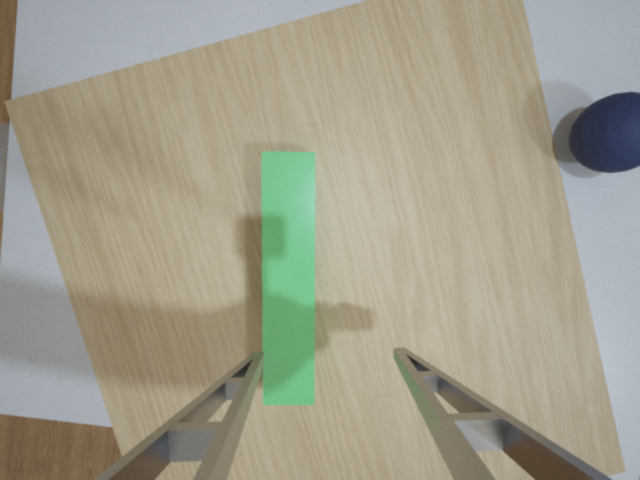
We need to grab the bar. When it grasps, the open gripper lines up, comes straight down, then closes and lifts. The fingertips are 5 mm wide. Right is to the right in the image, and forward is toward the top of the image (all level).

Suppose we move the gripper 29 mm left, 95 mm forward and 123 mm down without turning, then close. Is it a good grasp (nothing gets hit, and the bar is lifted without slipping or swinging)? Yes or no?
Yes

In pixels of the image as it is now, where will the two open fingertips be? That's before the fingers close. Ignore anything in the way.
(250, 175) and (323, 173)

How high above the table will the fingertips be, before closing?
10 mm

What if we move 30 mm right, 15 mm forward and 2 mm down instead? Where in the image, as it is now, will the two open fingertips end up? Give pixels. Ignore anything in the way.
(330, 323) and (458, 318)

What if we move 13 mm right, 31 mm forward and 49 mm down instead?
(299, 270) and (397, 267)
